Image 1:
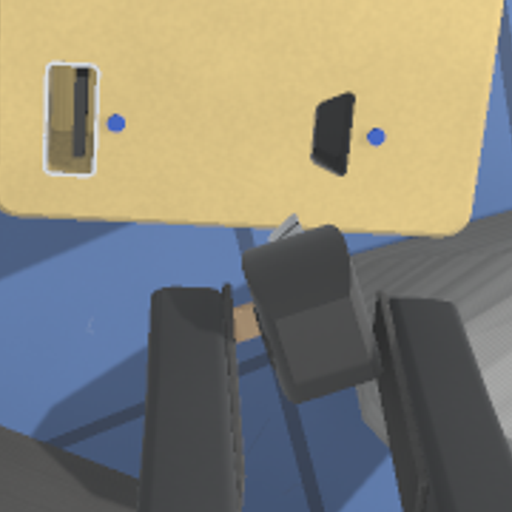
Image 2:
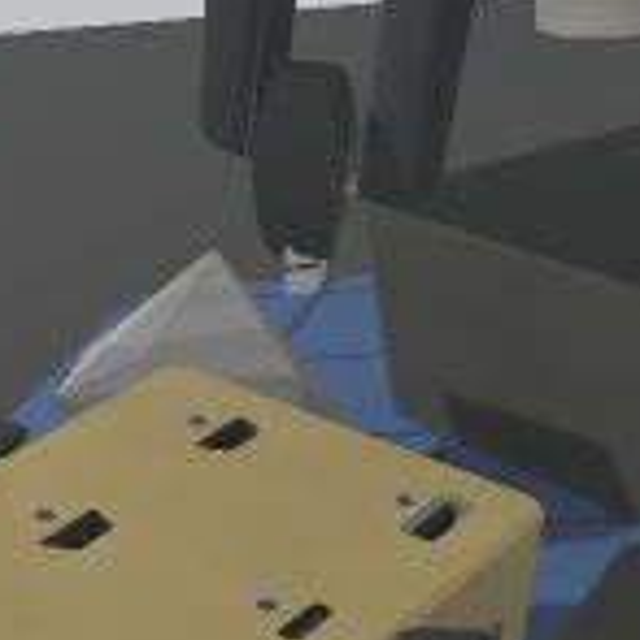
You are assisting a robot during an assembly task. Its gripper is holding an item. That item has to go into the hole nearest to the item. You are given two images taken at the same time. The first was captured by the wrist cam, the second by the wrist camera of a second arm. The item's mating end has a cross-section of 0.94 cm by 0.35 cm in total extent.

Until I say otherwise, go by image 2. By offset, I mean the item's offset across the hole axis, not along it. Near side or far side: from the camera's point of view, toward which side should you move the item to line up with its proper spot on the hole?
Near side

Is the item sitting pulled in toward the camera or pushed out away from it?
Pushed out away from the camera, 2 mm.

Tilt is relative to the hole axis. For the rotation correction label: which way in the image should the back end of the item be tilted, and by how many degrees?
Right, 5.6°

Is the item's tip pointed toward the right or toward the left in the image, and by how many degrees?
Toward the right, 5.6°

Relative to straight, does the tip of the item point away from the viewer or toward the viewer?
away

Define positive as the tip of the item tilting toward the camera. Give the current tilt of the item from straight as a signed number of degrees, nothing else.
-6.7

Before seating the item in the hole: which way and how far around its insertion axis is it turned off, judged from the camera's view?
counterclockwise 21.0°

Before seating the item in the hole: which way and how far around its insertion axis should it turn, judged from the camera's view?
clockwise 21.0°

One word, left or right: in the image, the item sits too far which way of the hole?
right

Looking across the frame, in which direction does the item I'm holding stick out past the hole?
To the right.
